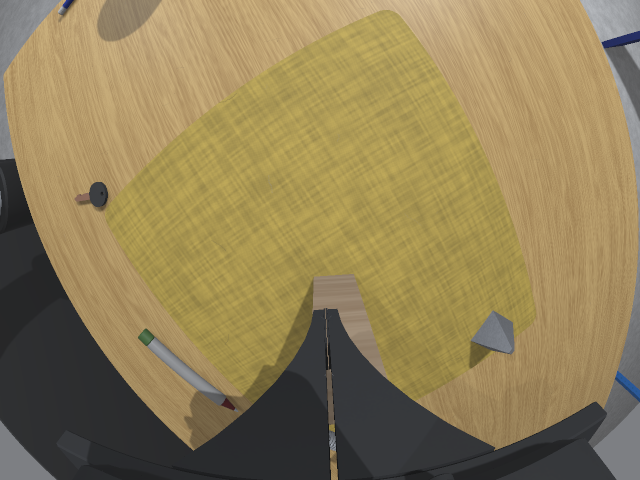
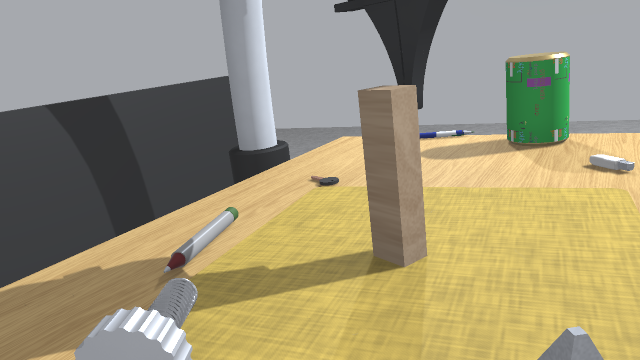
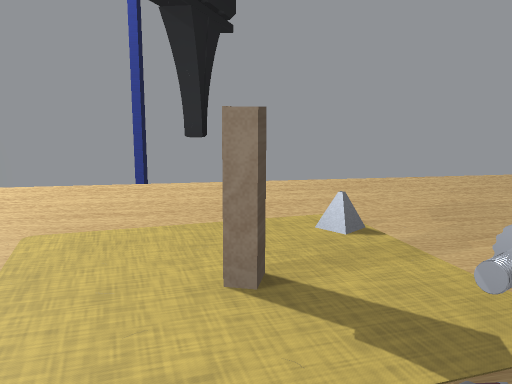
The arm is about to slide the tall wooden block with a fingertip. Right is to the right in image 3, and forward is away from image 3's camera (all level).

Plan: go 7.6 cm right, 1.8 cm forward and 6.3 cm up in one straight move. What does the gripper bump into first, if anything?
The tall wooden block
